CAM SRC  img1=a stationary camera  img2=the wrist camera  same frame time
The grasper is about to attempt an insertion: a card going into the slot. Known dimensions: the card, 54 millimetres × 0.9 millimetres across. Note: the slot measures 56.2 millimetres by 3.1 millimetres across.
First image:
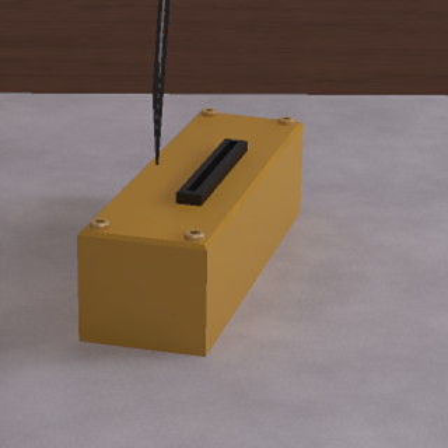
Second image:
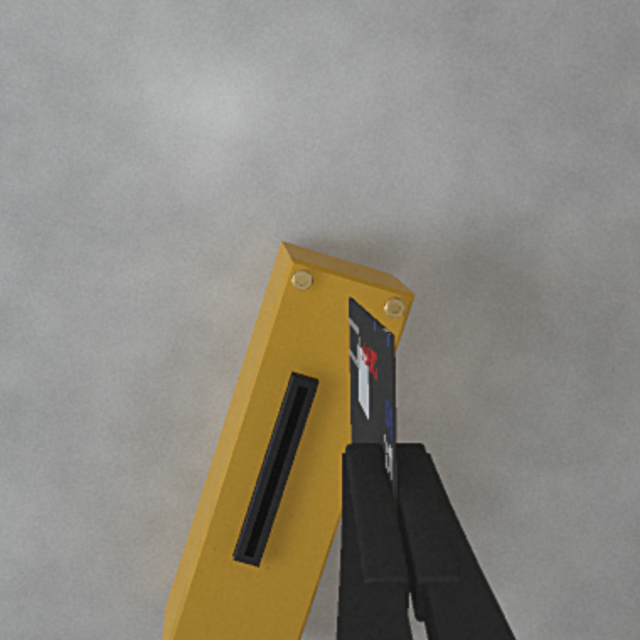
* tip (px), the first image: (155, 128)
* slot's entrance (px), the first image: (213, 164)
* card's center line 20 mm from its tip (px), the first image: (159, 68)
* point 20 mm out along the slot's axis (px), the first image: (214, 107)
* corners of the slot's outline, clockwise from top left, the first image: (229, 140), (238, 141), (195, 191), (186, 190)
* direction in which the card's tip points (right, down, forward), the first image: [-0.15, 0.86, 0.49]
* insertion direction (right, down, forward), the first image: [-0.07, 0.91, 0.40]
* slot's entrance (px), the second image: (275, 472)
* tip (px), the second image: (351, 393)
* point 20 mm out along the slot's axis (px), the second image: (280, 500)
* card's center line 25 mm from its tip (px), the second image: (361, 412)
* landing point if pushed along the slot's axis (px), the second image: (340, 371)
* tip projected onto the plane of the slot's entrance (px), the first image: (155, 195)

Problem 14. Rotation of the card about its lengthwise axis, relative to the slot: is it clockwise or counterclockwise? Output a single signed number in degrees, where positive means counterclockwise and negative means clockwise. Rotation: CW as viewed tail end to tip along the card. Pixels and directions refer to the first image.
18

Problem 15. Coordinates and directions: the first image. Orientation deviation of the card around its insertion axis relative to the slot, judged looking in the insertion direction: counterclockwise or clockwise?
counterclockwise

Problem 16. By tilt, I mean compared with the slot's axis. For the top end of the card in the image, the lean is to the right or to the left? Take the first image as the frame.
right

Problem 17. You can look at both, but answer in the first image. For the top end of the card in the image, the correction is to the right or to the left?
left

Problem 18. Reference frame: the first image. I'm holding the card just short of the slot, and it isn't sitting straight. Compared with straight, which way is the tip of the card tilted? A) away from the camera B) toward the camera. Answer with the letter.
A

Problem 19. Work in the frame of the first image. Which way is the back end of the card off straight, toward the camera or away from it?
Toward the camera, by 7°.

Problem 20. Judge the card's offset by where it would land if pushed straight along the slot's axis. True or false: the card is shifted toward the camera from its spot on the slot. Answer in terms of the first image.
True

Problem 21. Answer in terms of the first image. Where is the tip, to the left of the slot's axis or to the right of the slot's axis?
left

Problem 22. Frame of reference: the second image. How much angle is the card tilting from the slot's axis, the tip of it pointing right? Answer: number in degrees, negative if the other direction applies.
1

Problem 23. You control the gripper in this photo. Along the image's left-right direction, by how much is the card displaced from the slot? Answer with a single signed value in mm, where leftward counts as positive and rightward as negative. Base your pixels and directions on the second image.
-27.9 mm
